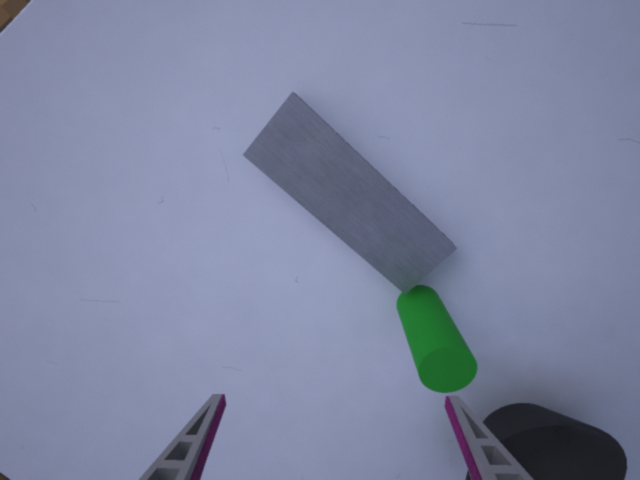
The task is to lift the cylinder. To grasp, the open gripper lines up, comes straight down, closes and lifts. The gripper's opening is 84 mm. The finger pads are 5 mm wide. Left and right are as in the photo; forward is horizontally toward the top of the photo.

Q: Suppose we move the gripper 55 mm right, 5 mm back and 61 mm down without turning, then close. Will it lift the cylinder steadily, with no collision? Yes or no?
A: No
